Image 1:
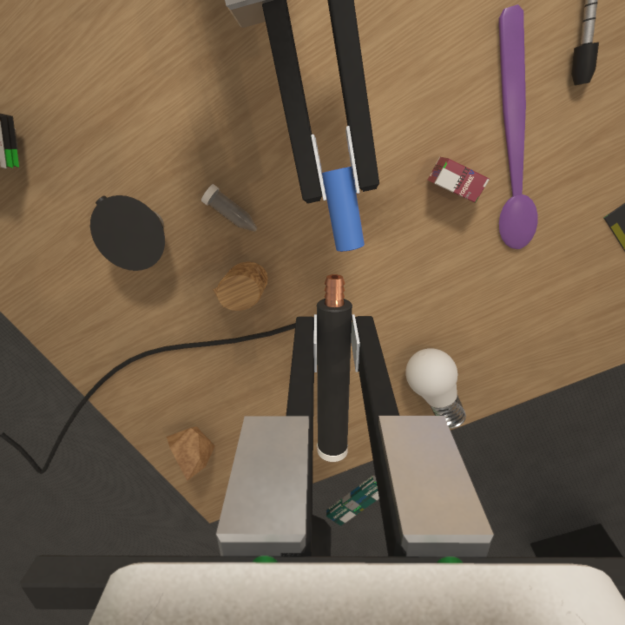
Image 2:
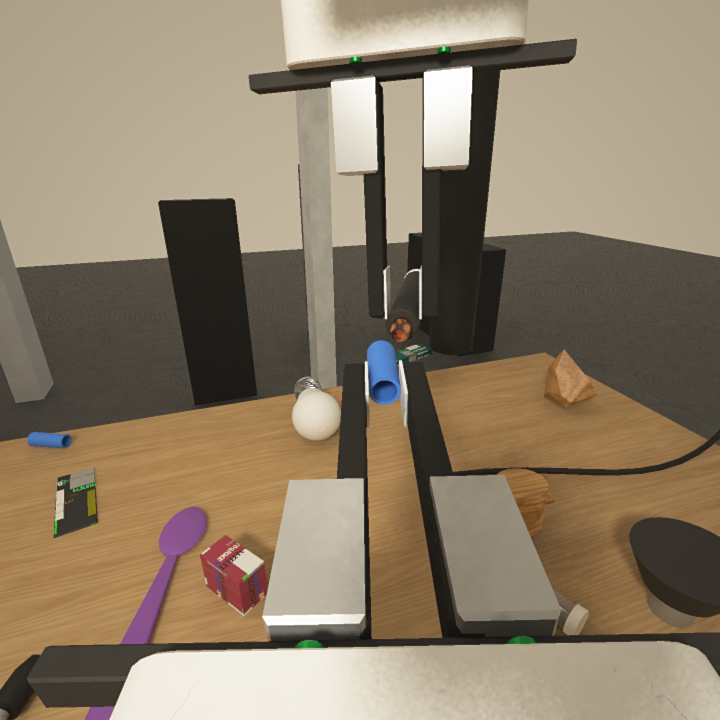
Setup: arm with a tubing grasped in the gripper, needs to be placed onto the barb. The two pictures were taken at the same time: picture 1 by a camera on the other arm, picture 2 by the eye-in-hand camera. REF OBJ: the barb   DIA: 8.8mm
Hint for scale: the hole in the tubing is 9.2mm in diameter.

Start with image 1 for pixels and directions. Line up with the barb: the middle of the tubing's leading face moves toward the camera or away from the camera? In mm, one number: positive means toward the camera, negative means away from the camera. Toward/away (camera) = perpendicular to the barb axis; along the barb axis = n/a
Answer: 4.4

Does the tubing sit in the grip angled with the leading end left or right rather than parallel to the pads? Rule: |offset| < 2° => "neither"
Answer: neither

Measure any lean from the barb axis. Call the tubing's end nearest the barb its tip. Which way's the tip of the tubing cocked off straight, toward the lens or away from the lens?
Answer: Toward

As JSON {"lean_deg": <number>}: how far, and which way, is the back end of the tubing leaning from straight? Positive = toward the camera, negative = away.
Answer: {"lean_deg": -3}

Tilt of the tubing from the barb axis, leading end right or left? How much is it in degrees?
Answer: Right, 11°
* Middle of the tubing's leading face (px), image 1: [350, 247]
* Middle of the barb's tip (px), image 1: [334, 276]
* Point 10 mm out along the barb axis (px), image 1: [335, 253]
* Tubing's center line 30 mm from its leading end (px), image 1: [337, 172]
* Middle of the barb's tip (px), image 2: [399, 334]
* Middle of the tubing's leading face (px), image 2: [380, 352]
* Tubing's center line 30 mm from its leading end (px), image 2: [384, 389]
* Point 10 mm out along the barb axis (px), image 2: [396, 343]
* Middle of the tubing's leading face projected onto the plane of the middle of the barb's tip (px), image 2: [384, 342]
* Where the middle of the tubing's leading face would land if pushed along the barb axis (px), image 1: [349, 273]
